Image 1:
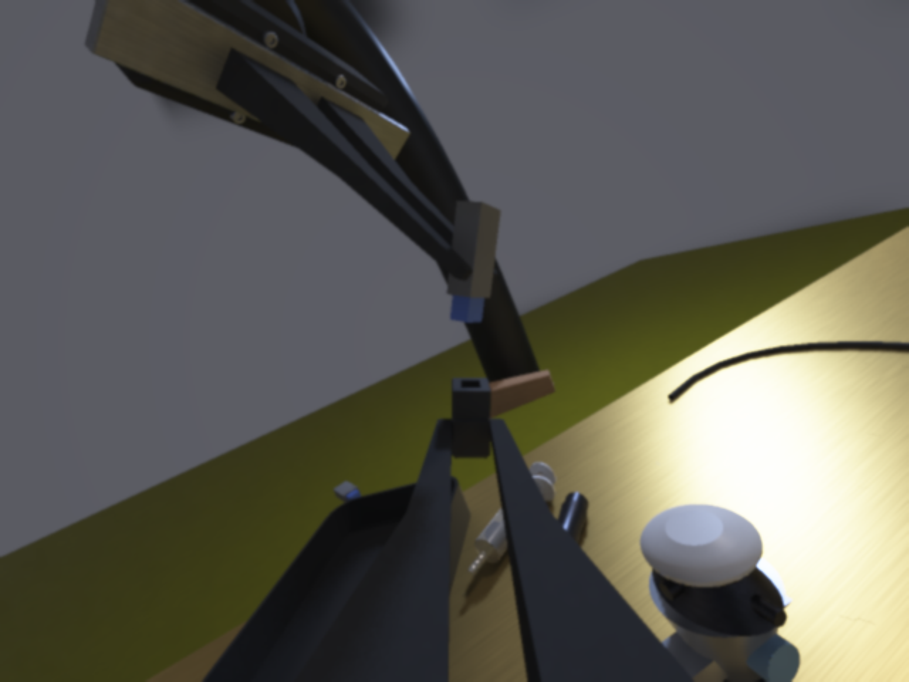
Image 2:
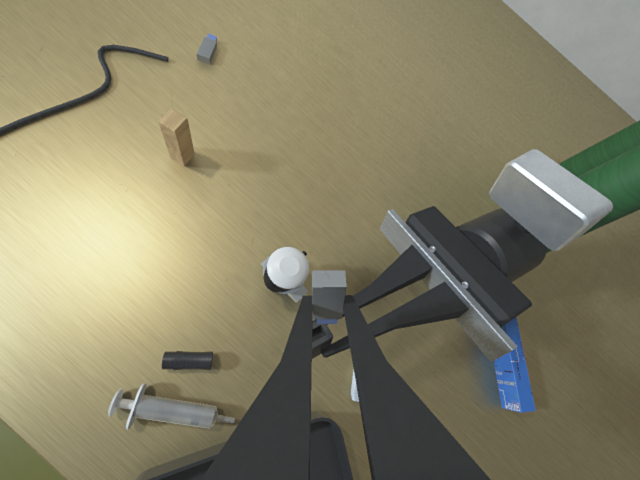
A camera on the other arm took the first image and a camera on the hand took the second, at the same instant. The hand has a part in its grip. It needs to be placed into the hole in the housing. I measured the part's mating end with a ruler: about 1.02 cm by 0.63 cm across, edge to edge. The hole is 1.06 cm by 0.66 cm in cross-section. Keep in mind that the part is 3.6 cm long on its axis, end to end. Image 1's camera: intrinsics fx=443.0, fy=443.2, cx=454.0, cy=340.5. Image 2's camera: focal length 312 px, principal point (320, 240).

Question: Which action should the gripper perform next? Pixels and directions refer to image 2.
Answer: Swing the part's tail end 5° right and 4° toward the camera, pivoting on its tip. Turn it 30° counterclockwise, as seen from its tail end. Shift the part 4.1 mm left and 1.3 mm toward the camera. Then slide it straight in.

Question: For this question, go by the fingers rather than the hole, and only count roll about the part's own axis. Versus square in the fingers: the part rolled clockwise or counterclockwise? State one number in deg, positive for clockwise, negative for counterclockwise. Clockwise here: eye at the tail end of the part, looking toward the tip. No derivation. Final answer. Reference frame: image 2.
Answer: 0
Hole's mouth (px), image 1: (470, 383)
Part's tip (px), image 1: (465, 320)
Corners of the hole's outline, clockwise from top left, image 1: (460, 380), (479, 380), (481, 388), (461, 388)
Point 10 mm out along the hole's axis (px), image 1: (470, 355)
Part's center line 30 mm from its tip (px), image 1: (477, 226)
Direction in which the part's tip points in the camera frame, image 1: [-0.11, 0.98, 0.15]
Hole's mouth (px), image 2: (315, 333)
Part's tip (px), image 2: (327, 318)
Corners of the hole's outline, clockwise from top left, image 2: (305, 333), (320, 324), (326, 334), (310, 343)
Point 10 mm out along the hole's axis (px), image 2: (317, 327)
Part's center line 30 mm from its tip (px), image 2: (328, 286)
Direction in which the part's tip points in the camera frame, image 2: [-0.01, 0.66, 0.75]
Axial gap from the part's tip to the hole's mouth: 22.3 mm
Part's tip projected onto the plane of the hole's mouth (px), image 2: (323, 333)
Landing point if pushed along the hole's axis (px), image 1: (465, 387)
